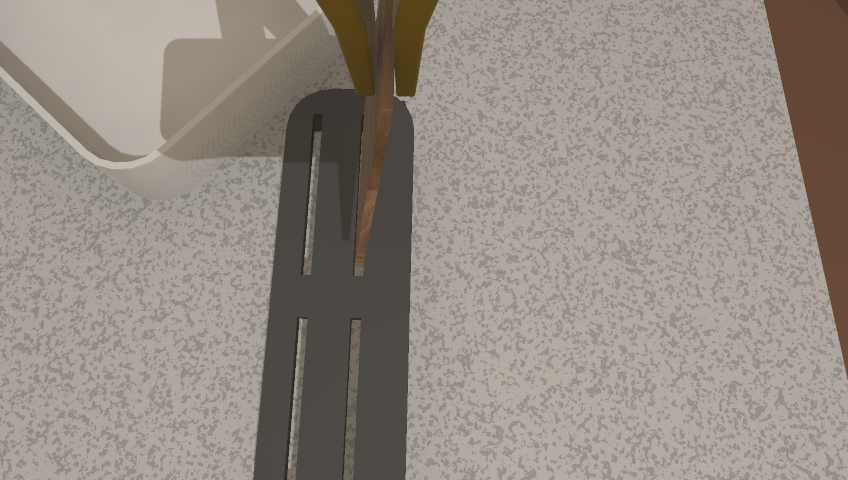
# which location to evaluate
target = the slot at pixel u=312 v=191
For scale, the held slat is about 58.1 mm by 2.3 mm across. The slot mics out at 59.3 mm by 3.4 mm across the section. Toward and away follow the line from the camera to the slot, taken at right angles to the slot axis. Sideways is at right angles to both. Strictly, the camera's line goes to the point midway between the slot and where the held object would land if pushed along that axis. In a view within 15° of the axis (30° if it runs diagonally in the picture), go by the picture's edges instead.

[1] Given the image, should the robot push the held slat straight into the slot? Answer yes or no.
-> No. Swing the held slat's back end 14 deg left and 10 deg towards the camera, pivoting on its leading end. Move the held slat 17 mm left and 13 mm away from the camera. Then slide it straight in.

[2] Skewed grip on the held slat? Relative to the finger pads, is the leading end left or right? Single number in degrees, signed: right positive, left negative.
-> -9
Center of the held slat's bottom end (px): (363, 181)
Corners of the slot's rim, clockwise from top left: (313, 114), (322, 114), (310, 275), (300, 274)
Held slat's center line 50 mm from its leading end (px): (383, 51)
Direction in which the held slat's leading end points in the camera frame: [-0.18, 0.50, 0.85]

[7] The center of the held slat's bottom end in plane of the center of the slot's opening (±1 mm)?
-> No
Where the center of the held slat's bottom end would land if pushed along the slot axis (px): (370, 208)
